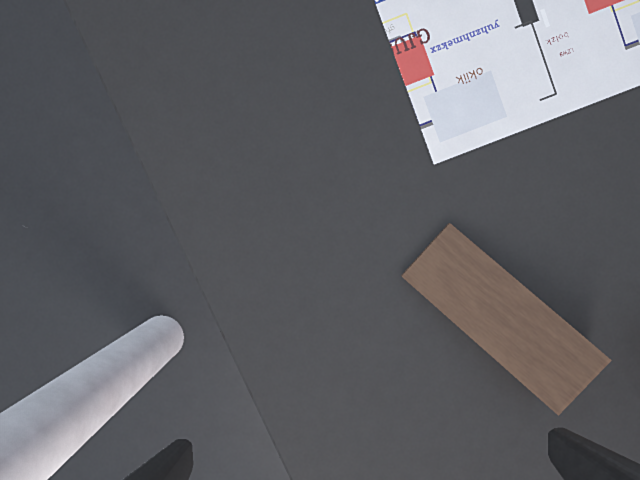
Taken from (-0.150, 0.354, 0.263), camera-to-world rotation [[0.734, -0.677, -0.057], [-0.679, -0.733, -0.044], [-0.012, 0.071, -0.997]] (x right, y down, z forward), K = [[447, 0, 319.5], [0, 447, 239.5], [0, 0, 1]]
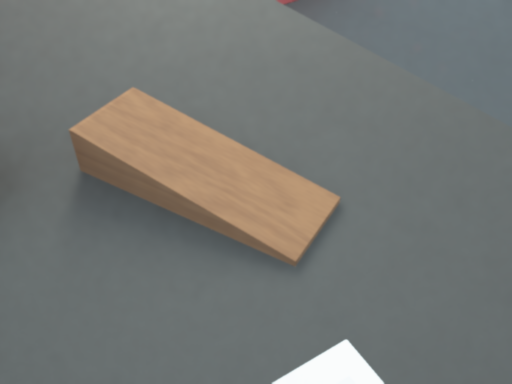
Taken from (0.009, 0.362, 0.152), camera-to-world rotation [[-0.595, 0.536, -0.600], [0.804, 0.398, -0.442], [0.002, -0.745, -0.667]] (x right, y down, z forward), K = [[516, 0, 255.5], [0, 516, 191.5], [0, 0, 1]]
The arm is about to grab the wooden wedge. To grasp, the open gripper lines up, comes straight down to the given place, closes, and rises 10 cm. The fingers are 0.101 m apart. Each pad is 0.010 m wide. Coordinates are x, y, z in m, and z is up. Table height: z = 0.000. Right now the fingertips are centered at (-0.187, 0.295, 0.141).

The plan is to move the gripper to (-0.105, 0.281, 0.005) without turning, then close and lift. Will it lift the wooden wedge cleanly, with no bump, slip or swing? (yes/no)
no

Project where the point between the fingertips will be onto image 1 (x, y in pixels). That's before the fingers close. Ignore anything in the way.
(468, 249)

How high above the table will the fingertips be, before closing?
0.005 m

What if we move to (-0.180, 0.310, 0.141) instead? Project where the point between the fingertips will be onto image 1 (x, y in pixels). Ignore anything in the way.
(352, 394)

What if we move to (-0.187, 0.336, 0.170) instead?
(255, 389)

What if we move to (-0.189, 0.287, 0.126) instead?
(378, 447)
